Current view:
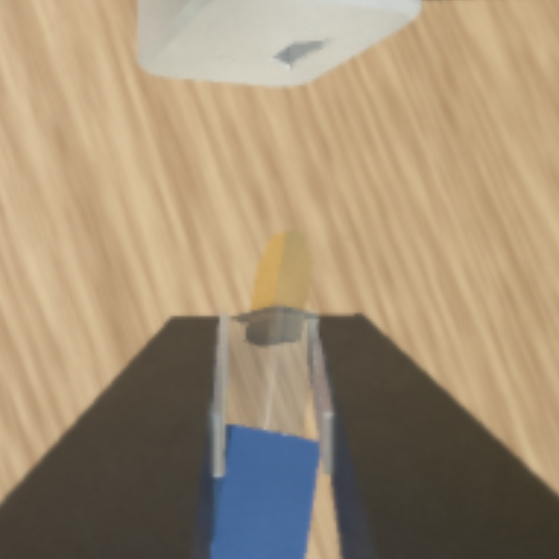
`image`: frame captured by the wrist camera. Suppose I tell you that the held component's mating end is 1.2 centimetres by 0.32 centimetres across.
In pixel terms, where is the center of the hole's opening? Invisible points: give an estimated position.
[296, 53]

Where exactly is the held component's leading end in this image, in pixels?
[285, 235]

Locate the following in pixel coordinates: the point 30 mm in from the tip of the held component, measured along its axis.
[245, 480]

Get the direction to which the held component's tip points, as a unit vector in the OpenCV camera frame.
[0.16, -0.93, 0.32]

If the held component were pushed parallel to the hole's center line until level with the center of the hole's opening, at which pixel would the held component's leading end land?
[282, 62]

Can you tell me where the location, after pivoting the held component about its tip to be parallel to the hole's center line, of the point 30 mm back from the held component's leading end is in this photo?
[289, 481]

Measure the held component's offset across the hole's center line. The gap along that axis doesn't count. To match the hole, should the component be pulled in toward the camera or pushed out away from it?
Pulled in

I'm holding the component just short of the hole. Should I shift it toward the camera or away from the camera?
I should shift it toward the camera.

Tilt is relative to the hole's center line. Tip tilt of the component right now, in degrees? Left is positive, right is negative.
-9.8°

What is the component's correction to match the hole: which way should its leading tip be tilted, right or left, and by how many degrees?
Left, 9.8 degrees

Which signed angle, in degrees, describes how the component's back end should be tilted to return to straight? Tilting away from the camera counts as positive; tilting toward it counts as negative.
+9.9°

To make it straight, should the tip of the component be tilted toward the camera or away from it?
The tip should be tilted 9.9° toward the camera.

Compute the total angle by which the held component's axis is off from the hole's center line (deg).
13.9°
